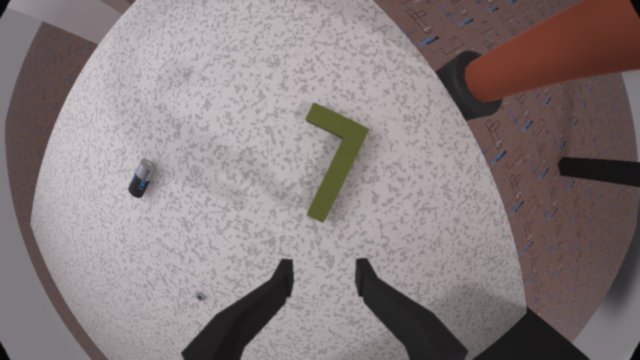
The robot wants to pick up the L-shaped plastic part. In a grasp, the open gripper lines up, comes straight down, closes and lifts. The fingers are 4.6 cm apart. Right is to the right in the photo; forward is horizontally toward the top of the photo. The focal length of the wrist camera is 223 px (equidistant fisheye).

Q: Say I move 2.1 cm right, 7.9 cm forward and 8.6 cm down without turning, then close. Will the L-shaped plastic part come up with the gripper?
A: Yes

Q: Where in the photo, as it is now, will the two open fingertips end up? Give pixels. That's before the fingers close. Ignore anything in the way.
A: (322, 161) and (365, 161)

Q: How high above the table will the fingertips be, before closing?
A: 1.2 cm
